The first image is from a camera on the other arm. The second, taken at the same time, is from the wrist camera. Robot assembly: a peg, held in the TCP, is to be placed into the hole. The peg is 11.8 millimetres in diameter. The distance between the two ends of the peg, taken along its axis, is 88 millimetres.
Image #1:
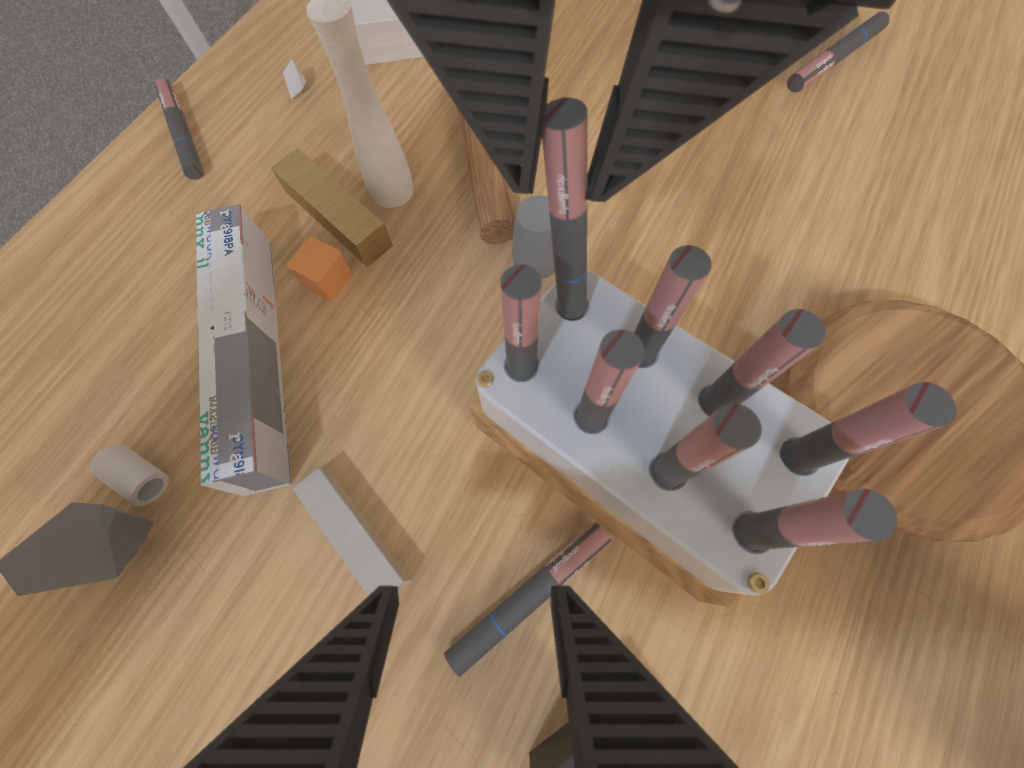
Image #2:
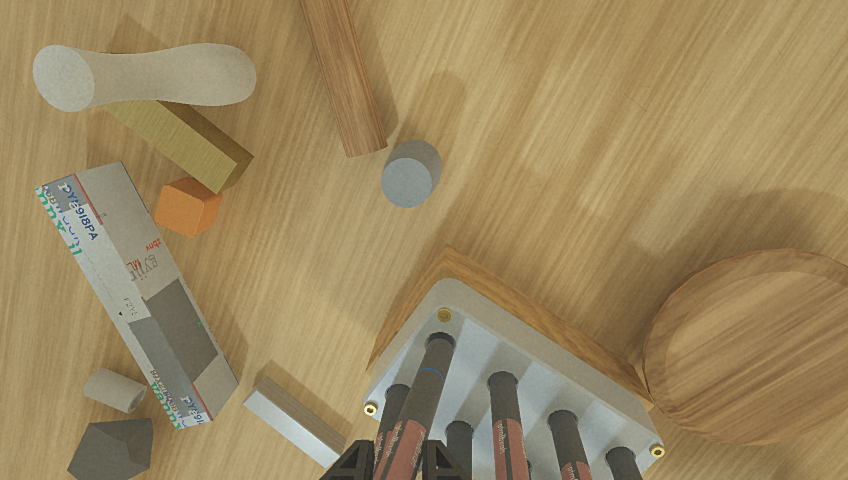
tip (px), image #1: (572, 306)
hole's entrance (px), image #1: (571, 305)
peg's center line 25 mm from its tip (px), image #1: (570, 269)
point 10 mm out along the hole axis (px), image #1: (574, 293)
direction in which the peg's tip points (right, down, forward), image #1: [0.16, 0.40, 0.90]
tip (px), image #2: (440, 350)
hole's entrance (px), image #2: (440, 345)
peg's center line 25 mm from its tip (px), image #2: (429, 381)
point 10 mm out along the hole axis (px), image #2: (439, 358)
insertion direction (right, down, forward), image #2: [0.09, -0.33, 0.94]
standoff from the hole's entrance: 1.9 mm
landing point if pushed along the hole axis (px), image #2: (440, 348)
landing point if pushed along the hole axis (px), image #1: (572, 308)
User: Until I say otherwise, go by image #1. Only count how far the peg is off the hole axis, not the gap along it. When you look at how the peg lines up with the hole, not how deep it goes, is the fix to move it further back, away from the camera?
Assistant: Yes
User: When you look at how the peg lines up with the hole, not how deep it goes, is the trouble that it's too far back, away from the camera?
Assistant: No
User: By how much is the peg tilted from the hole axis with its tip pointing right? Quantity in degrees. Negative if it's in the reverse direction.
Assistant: 7
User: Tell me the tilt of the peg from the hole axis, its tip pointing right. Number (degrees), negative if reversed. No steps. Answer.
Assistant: 7
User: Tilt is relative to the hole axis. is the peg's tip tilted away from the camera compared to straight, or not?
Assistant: no
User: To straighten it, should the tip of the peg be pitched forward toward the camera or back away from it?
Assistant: The tip should be pitched back away from the camera.
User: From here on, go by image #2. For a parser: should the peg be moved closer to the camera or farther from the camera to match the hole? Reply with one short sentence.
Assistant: It should be moved closer to the camera.
